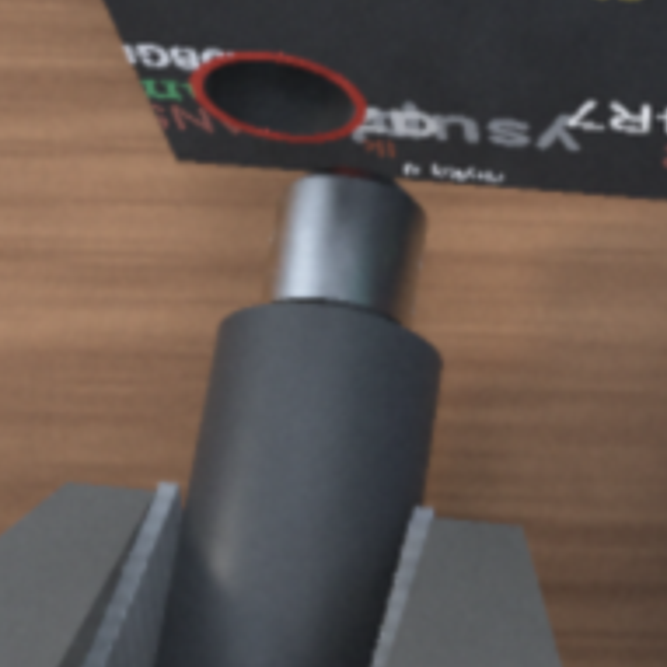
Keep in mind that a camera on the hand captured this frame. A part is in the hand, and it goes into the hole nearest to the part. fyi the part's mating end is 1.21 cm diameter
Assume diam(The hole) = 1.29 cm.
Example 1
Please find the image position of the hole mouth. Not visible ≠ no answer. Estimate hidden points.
x=279, y=98

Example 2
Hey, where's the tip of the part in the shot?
x=357, y=191

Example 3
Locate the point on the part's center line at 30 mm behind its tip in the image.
x=298, y=543

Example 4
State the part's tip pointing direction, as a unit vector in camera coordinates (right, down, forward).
[0.10, -0.93, 0.35]

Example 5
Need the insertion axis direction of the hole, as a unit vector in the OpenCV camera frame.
[0.09, -0.93, 0.35]

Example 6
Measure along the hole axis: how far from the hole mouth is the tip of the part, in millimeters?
9 mm

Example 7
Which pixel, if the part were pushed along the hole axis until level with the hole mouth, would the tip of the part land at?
x=372, y=96

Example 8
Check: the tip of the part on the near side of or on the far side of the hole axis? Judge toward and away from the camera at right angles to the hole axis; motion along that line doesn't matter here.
Near side
